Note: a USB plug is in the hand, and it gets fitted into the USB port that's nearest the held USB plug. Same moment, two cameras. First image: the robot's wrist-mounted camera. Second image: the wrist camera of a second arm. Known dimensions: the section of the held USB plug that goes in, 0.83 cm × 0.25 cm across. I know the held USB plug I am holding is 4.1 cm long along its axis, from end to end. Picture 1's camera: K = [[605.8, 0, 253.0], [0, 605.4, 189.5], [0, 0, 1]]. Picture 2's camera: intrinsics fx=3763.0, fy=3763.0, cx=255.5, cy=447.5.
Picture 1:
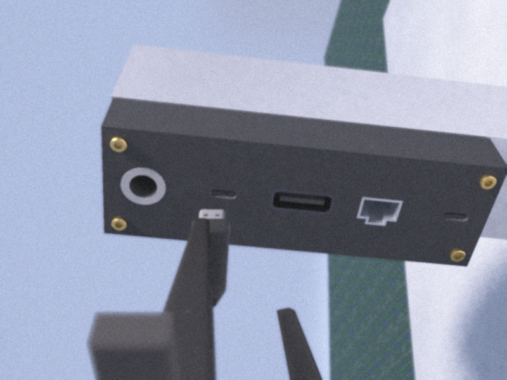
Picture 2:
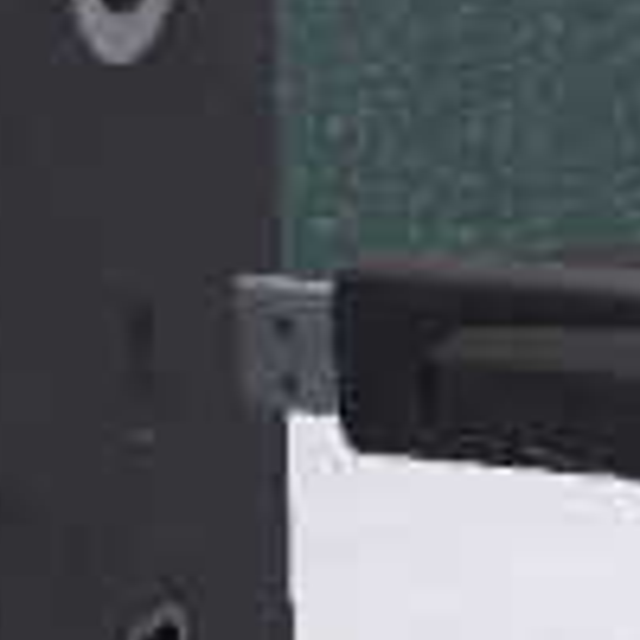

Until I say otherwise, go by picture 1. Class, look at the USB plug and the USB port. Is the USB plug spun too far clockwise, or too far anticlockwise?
anticlockwise
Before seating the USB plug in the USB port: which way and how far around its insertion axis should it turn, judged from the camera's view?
clockwise 6.8°
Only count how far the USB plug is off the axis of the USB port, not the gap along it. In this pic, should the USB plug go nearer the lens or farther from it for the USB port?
Nearer
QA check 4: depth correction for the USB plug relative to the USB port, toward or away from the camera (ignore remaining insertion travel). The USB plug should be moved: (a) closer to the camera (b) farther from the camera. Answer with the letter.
a
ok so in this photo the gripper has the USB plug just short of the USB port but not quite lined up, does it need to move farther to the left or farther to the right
farther to the right
